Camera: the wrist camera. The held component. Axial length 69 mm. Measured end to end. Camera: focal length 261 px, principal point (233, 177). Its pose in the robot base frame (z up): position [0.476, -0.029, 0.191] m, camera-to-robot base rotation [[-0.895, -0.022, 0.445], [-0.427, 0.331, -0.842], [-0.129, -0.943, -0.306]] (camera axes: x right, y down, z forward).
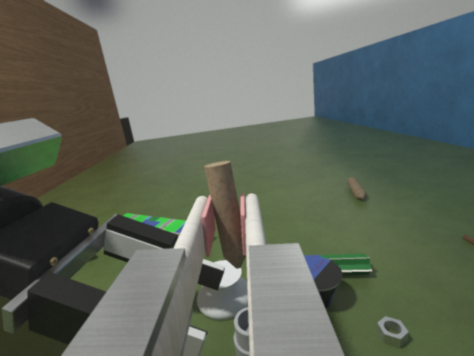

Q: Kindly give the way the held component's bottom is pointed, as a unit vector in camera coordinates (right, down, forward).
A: [0.19, 0.96, 0.19]
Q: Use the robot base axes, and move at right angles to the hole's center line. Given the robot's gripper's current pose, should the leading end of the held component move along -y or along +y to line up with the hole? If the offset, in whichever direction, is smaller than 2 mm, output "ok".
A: ok
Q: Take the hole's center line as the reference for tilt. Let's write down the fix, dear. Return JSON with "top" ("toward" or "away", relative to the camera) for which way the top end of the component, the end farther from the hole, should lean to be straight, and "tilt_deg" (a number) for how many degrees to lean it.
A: {"top": "toward", "tilt_deg": 7}
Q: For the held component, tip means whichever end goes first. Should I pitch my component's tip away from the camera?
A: Yes.
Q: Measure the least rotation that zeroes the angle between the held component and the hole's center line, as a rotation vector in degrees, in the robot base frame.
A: [-4, -6, 0]
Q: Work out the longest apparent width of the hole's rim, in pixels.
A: 27
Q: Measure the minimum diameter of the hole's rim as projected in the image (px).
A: 23
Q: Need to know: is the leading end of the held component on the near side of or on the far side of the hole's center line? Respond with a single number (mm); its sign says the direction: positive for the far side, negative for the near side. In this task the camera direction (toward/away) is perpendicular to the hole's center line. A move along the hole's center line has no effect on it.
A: 2.2
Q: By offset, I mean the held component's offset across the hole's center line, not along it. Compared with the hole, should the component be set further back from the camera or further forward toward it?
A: Further forward
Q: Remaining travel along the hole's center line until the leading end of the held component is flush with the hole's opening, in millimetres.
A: 42.7 mm
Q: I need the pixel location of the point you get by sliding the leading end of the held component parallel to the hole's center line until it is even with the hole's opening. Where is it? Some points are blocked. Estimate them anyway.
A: (245, 318)
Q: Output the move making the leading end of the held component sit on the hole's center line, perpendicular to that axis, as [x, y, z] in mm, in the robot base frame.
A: [-4.1, 0.2, 0.0]
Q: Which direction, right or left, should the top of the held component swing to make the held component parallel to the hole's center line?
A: right
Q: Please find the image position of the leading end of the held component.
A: (238, 267)
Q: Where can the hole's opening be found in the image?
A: (251, 319)
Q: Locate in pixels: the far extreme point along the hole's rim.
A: (249, 309)
